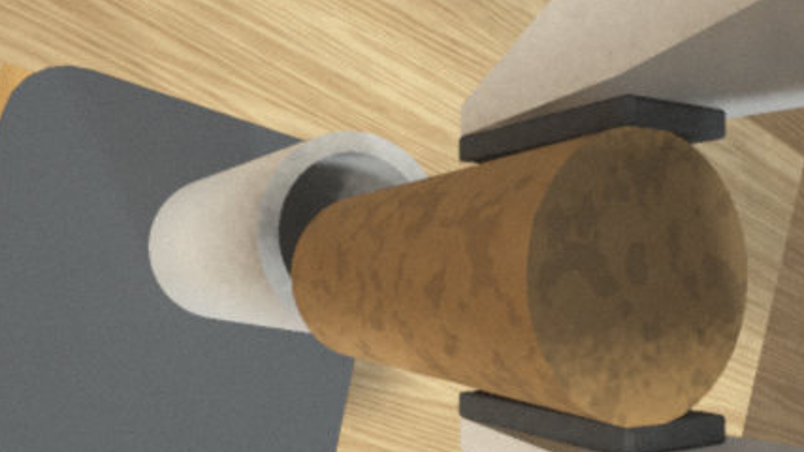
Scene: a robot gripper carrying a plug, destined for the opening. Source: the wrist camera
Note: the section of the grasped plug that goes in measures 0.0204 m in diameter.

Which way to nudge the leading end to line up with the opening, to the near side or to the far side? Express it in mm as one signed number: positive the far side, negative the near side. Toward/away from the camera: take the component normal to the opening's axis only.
2.2

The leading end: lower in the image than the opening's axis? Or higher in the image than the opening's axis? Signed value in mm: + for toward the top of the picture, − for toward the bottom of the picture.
-5.3

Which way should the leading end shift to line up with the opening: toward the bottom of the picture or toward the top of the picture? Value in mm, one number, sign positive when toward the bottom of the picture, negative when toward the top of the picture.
-5.3

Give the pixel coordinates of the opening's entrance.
(357, 234)

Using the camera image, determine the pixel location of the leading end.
(368, 276)

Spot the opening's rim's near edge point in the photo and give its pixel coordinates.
(278, 237)

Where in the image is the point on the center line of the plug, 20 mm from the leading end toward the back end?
(457, 276)

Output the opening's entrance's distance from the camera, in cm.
10.6 cm

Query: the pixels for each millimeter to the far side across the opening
7.1

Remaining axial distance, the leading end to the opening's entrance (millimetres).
7.0 mm

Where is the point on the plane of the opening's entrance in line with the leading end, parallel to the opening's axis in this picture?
(343, 276)

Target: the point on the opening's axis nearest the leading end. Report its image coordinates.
(382, 232)
